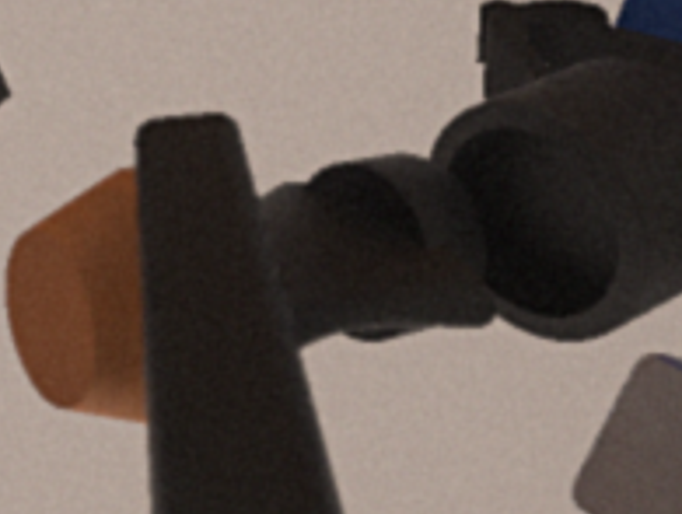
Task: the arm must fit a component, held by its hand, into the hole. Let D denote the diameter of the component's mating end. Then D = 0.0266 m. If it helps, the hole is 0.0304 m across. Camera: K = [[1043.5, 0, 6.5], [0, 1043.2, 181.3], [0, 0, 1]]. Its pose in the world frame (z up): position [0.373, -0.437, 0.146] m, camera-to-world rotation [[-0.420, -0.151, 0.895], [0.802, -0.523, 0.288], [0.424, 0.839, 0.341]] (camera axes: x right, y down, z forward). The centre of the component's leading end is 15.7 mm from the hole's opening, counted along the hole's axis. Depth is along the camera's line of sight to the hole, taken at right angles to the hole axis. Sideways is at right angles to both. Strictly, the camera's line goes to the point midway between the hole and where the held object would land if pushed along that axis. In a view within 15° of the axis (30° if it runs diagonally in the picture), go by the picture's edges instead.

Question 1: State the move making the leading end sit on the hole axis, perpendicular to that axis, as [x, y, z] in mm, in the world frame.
[-6.1, -0.4, 1.7]
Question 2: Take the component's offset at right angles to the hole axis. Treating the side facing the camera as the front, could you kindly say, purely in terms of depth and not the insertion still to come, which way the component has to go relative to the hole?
Toward the front
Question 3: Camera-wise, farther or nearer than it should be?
Farther
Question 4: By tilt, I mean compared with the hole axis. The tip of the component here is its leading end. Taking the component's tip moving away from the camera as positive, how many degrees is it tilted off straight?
8°
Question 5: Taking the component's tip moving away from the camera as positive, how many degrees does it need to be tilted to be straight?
-8°
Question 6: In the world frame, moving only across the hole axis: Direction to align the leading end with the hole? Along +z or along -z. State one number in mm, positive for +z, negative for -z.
1.7
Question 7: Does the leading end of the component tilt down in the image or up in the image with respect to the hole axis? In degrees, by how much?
down, 8°
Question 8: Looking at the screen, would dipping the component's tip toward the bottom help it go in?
No
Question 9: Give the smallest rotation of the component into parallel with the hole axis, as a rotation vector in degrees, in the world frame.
[-11, -1, 2]
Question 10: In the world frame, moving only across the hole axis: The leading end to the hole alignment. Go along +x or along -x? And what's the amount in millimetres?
-x, 6.1 mm
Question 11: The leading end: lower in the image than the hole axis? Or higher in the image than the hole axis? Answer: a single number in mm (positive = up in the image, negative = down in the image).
4.6
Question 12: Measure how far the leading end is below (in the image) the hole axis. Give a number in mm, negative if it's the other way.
-4.6
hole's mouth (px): (523, 223)
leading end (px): (414, 239)
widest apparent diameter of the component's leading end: 170 px
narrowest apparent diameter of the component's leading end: 129 px
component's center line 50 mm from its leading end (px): (136, 299)
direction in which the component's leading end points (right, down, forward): [0.89, -0.13, 0.44]
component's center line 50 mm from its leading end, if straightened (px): (136, 363)
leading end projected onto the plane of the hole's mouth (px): (488, 205)
